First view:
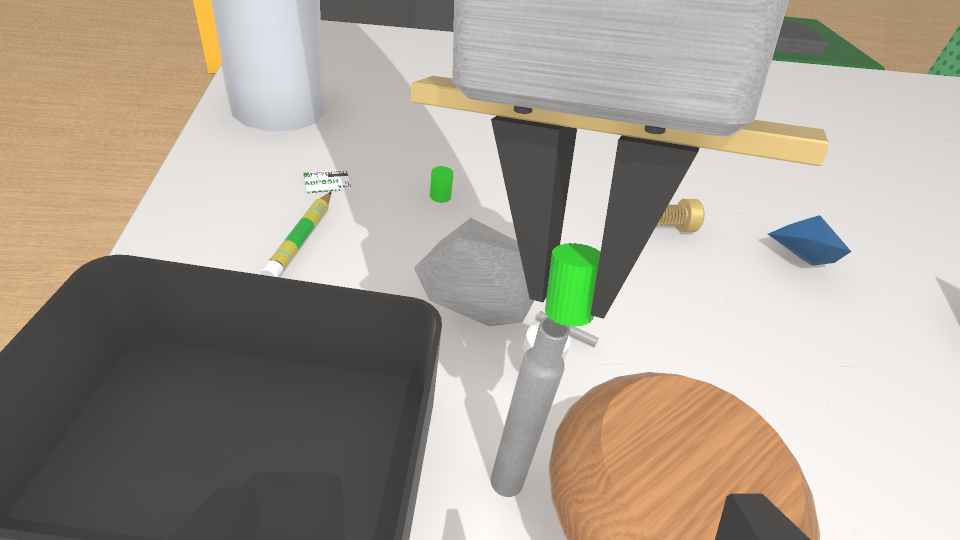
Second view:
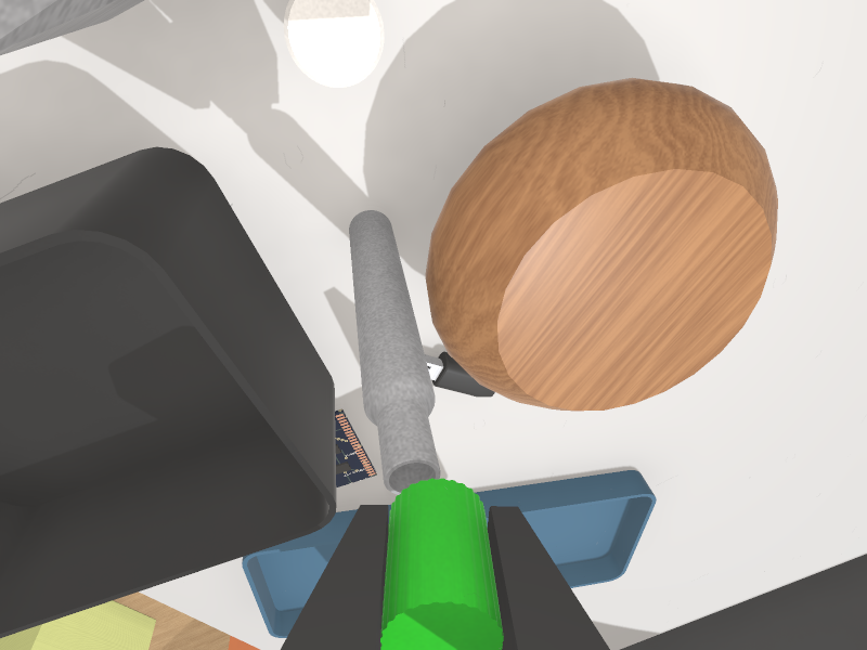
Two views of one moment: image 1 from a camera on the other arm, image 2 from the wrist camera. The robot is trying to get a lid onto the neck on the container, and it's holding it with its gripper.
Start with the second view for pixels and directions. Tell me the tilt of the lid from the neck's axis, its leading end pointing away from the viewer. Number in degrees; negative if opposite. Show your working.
If it were straight, the lid would be seen about 57° from end-on
It's seen about 46° from end-on
Its back end leans 57 - 46 = 11° toward the viewer, so its leading end points away from the viewer
=> 11
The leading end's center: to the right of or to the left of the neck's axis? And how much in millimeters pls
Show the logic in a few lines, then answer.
Leading end at [437, 515], neck at [412, 478]
Gap along the axis ≈ 8.5 mm
Pushed straight on, it lands at [429, 474]
Its miss has a component of 17.0 px to the right
Scale that way ≈ 5.44 px/mm
Offset = 17.0 / 5.44 = 3.1 mm
=> 3.1 mm right
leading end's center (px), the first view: [569, 312]
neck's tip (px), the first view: [554, 327]
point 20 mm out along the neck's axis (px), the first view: [567, 285]
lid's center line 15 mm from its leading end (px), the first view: [575, 273]
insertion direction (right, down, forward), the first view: [-0.12, 0.73, 0.67]
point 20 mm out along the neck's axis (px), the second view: [430, 587]
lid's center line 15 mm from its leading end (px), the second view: [440, 596]
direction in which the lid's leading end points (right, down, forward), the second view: [-0.01, -0.41, 0.91]
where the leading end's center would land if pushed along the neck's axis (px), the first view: [563, 329]
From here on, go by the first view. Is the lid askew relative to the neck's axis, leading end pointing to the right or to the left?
right
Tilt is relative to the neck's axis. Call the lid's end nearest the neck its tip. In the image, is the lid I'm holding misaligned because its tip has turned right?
Yes
